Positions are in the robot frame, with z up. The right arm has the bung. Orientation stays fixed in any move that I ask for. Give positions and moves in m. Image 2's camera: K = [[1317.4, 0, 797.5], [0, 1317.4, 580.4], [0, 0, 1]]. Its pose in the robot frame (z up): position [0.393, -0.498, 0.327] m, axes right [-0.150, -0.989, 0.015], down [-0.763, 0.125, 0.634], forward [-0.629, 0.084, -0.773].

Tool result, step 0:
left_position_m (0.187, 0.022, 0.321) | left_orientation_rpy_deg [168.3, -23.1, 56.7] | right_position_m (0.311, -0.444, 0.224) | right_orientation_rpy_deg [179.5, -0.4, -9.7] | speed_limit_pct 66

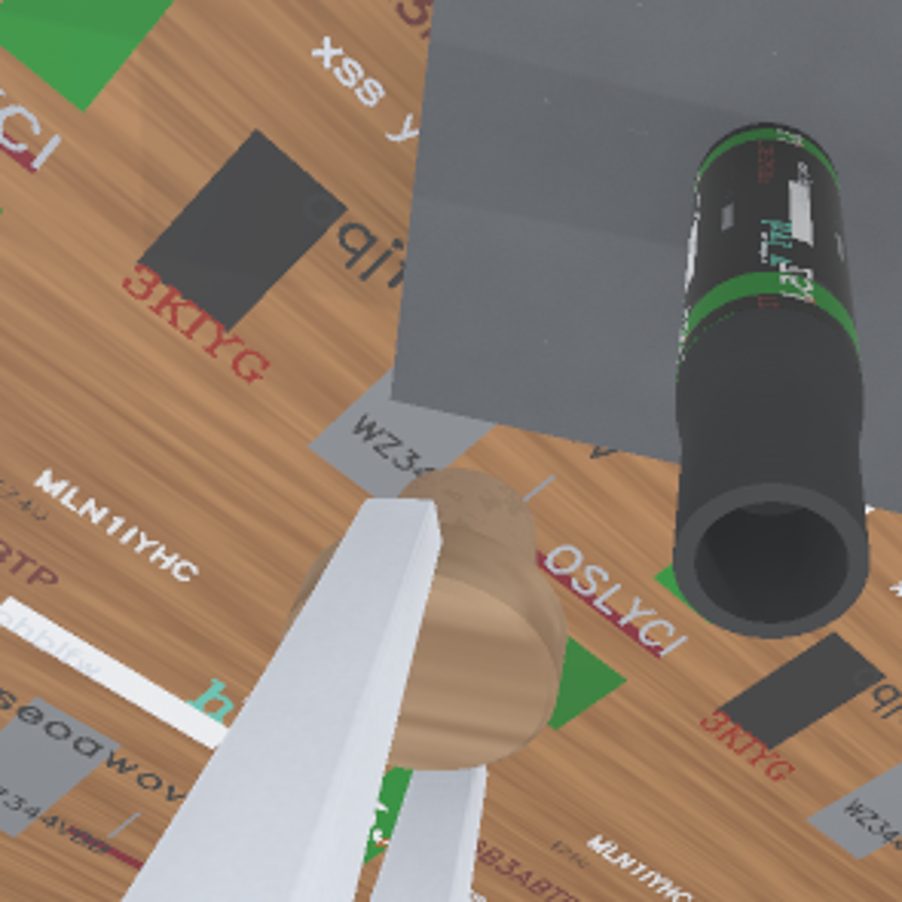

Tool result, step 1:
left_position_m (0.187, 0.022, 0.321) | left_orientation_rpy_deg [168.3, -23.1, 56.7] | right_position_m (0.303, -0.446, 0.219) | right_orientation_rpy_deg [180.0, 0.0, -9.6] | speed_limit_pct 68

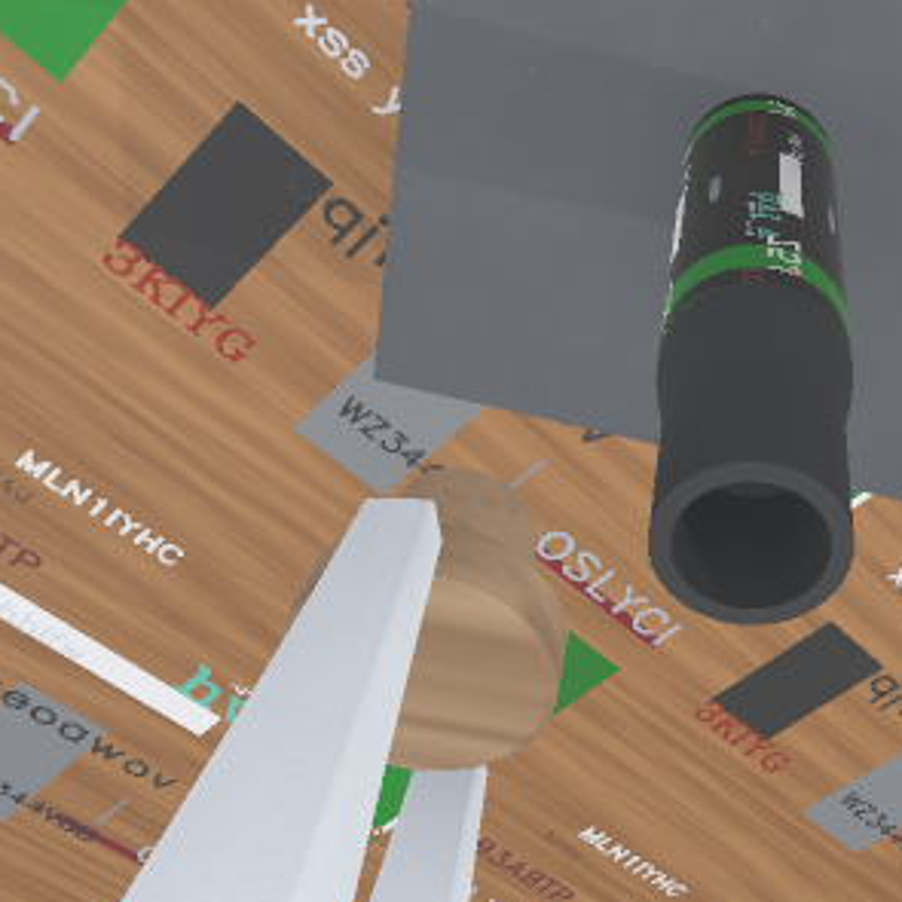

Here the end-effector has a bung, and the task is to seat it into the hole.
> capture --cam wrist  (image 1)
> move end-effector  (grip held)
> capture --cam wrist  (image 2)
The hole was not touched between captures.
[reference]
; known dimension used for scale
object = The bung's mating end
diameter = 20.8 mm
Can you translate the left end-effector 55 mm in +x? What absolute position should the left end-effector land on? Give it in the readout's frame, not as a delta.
(0.242, 0.022, 0.321)
